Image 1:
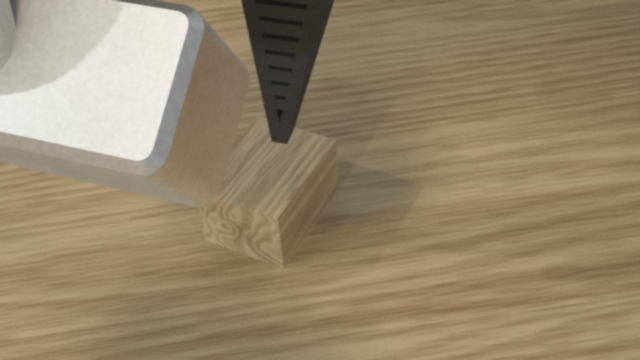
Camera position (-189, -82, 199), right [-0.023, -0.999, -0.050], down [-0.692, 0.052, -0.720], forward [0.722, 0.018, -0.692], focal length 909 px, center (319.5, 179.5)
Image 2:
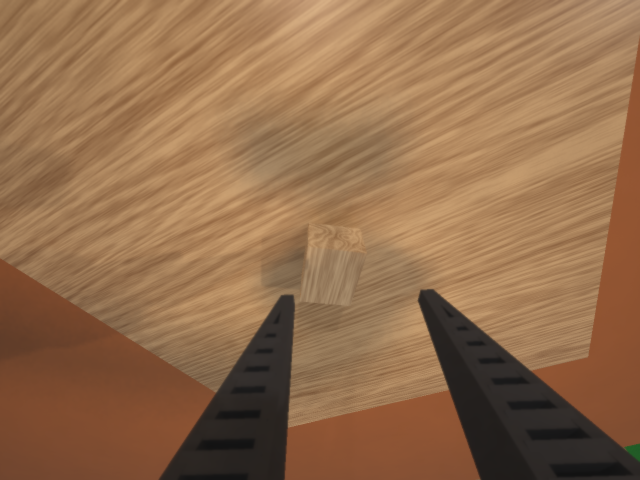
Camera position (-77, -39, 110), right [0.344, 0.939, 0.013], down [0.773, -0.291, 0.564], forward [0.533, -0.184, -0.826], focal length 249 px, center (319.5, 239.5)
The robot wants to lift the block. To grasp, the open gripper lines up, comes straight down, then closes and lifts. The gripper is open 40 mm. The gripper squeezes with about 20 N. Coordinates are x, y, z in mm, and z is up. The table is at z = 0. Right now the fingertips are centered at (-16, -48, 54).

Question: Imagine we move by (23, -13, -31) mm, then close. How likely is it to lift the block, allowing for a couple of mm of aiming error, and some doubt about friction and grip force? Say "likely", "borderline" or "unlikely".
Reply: unlikely

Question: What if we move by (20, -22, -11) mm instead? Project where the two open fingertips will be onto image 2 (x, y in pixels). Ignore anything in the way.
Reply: (266, 324) and (362, 321)

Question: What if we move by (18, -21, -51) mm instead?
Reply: (279, 259) and (353, 256)

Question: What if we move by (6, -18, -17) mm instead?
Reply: (262, 289) and (360, 285)

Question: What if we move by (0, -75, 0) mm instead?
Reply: (111, 348) and (217, 345)
